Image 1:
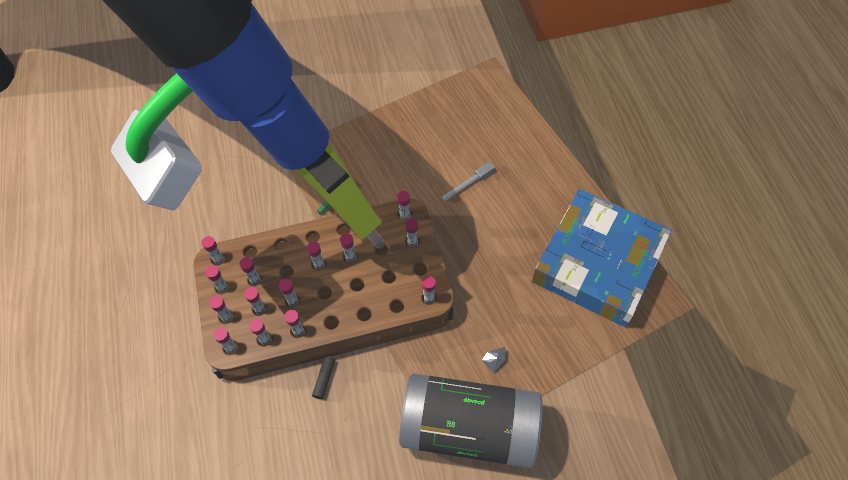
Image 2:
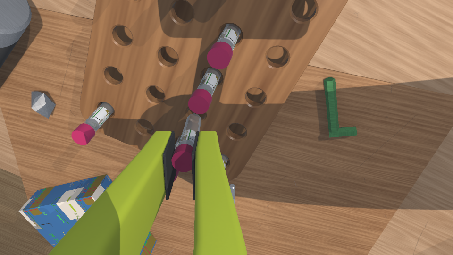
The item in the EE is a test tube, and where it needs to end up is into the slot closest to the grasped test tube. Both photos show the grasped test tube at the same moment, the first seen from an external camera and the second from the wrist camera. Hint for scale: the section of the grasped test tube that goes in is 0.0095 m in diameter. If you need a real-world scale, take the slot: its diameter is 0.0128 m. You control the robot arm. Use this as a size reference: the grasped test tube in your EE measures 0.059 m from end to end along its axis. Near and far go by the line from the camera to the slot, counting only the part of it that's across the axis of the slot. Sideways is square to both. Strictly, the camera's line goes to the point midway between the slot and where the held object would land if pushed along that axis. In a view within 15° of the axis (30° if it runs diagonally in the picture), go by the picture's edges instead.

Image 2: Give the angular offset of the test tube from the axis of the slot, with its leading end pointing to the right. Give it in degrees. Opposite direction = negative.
-3.7
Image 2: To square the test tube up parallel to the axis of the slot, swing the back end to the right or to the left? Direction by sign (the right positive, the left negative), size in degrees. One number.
-3.7
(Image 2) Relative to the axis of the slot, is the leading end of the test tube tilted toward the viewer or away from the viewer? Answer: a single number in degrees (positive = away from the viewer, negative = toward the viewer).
16.7
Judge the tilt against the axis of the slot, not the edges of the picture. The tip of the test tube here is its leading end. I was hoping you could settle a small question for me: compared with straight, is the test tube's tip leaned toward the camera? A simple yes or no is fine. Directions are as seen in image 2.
No
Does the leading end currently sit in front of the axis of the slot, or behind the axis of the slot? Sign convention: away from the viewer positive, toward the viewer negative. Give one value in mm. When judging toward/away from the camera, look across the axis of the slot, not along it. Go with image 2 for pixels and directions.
-0.6
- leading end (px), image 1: (380, 244)
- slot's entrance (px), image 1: (381, 248)
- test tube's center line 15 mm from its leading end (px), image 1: (374, 236)
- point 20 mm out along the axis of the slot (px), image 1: (380, 238)
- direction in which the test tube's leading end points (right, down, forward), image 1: [0.31, 0.45, 0.84]
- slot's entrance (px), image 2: (196, 113)
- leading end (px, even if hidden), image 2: (194, 120)
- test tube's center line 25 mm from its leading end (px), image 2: (190, 134)
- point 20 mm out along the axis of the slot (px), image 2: (187, 130)
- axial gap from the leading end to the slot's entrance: 7.8 mm
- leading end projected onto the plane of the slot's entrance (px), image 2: (197, 113)
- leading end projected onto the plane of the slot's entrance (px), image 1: (380, 248)
